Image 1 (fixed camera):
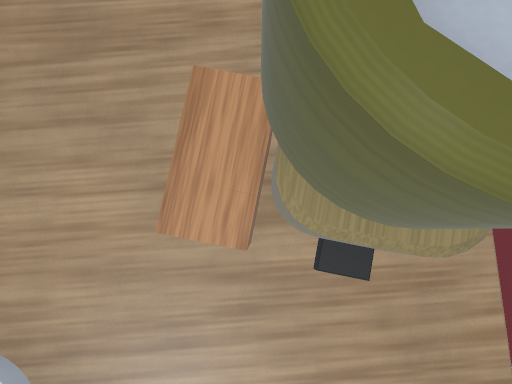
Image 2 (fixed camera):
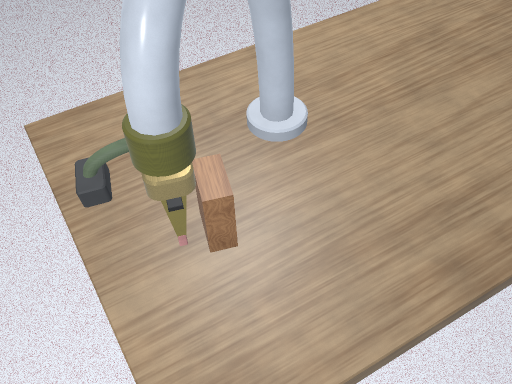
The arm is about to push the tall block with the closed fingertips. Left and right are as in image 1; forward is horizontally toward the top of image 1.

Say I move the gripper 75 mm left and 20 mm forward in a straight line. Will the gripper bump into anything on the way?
Yes
